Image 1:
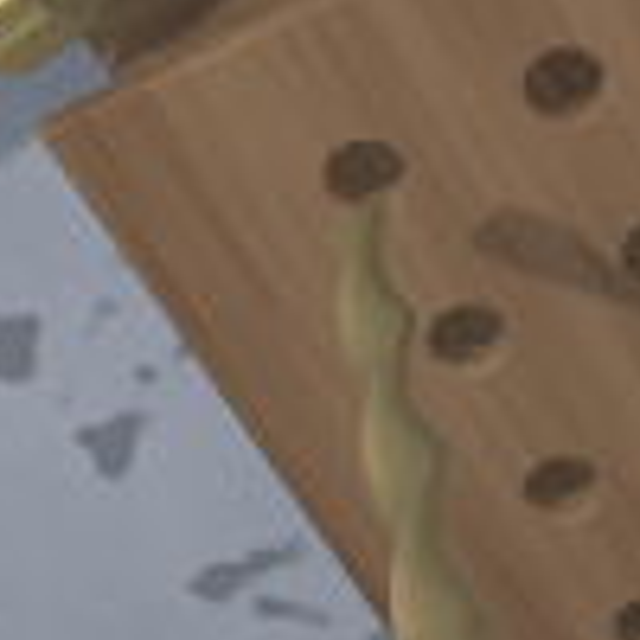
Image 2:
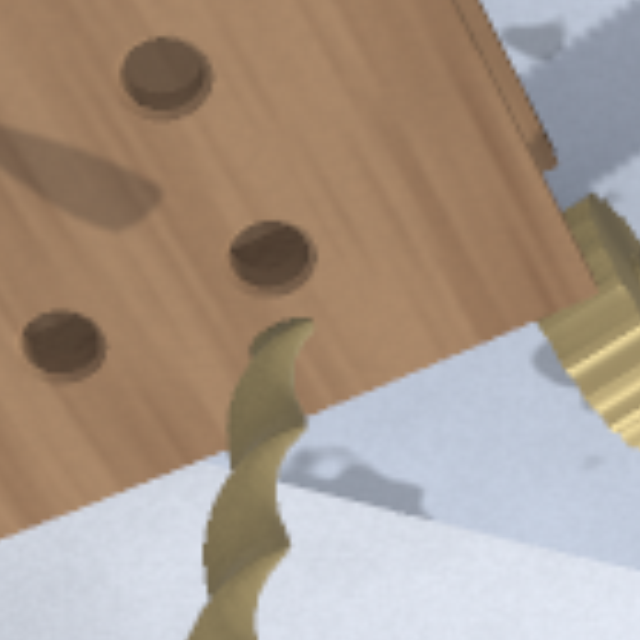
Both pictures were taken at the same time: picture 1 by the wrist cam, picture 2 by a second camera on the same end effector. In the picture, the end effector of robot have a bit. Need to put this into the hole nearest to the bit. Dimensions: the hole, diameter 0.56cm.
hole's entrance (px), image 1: (367, 178)
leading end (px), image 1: (357, 224)
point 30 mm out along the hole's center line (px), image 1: (349, 440)
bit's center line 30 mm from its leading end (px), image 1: (420, 536)
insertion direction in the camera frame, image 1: [-0.05, -0.43, 0.90]
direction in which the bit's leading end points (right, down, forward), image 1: [-0.21, -0.50, 0.84]
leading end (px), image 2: (281, 337)
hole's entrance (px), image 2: (269, 258)
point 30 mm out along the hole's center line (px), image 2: (302, 545)
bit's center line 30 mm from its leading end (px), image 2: (235, 615)
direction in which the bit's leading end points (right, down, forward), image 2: [0.11, -0.36, 0.93]
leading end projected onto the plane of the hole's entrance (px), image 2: (274, 271)
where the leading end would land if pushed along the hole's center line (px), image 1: (362, 165)
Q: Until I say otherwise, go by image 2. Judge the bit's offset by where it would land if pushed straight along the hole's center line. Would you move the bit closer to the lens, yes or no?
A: Yes
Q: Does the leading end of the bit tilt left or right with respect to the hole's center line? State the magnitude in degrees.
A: right, 8°
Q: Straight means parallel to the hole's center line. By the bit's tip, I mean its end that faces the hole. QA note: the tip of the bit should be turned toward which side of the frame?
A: Left
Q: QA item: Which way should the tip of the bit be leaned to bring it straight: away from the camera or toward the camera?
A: The tip should be leaned 6° toward the camera.
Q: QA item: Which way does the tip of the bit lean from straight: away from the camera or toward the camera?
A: The tip leans 6° away from the camera.
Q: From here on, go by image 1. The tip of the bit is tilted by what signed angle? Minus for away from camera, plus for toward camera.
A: +4°
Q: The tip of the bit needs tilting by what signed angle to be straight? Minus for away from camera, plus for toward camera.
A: -4°
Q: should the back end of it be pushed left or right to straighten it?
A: left
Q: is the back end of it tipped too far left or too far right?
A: right
